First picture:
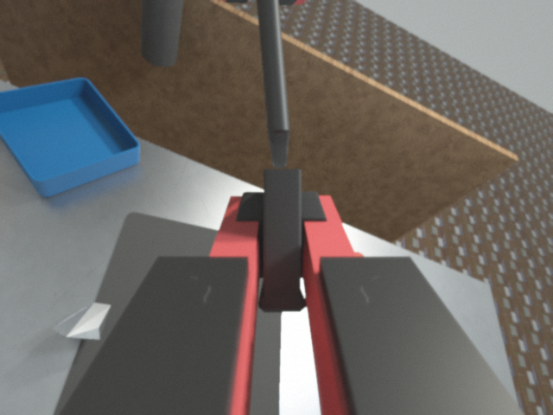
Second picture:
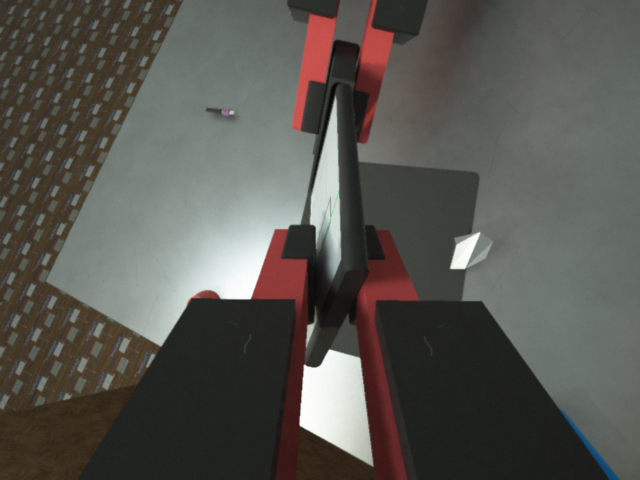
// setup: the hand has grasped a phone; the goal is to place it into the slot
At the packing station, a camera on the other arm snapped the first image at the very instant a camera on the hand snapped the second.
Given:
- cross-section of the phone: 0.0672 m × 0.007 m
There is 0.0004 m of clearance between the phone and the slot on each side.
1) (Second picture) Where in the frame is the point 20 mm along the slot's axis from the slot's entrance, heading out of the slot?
[324, 167]

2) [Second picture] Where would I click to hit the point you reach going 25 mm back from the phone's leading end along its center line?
[329, 179]

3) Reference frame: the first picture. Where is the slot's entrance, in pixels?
[280, 182]

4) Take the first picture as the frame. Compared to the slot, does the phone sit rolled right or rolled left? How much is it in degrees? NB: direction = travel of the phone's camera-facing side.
1 deg left

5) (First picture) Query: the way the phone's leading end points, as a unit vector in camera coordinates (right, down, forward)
[0.08, 1.00, -0.03]

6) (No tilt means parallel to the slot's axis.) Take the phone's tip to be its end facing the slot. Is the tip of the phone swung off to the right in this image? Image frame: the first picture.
Yes.

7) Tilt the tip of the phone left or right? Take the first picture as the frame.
Left

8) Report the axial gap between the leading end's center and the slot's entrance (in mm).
10.9

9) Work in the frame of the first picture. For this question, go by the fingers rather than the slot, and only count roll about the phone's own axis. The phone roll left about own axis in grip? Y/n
yes

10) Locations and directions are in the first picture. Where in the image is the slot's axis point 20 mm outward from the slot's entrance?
[280, 136]

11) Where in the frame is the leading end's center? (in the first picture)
[279, 154]

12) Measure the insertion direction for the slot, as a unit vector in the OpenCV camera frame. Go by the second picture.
[0.10, -0.74, 0.66]

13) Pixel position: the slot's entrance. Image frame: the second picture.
[327, 145]

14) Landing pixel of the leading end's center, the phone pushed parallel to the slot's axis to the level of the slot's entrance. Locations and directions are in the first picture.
[279, 180]

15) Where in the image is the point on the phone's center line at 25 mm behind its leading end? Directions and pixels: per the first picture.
[274, 95]

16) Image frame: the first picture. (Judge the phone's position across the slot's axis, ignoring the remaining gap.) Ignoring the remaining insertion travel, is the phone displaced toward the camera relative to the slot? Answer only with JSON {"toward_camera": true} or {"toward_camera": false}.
{"toward_camera": true}

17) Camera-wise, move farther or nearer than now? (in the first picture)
Farther

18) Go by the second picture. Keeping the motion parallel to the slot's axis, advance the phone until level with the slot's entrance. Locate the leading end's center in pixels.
[330, 135]

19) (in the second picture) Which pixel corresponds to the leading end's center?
[329, 147]

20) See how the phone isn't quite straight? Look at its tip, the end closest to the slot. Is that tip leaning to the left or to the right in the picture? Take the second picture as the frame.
Left
